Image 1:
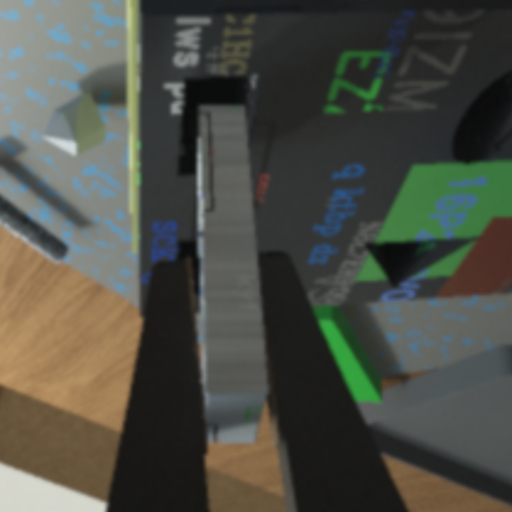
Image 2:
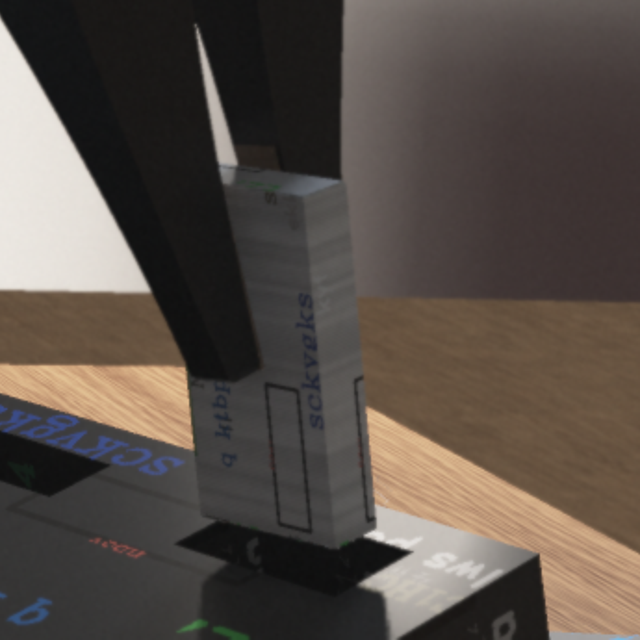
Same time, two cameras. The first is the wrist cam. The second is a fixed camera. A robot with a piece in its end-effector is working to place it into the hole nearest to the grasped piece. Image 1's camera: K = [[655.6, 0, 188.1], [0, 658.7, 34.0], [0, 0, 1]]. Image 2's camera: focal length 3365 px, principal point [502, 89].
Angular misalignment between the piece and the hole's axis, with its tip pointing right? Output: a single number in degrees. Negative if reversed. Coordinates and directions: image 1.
+5
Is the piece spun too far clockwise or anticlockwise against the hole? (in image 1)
anticlockwise
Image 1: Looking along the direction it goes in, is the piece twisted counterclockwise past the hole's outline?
Yes.
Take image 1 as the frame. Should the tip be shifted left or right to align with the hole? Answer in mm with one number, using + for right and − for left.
-0.1
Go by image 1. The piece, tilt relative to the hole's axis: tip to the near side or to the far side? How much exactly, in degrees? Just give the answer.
0°
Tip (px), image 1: [219, 144]
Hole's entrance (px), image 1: [217, 129]
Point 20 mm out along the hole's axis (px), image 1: [230, 217]
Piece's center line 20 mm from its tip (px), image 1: [224, 237]
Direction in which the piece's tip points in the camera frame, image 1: [-0.01, -0.71, 0.70]
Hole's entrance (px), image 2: [292, 547]
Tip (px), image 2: [288, 523]
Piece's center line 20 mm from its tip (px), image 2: [274, 385]
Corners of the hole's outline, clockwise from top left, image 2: [172, 544], [252, 501], [414, 551], [335, 597]
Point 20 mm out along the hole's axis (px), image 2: [272, 414]
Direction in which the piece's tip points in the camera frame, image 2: [0.07, 0.97, 0.24]
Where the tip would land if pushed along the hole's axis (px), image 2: [291, 548]
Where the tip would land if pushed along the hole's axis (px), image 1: [217, 129]
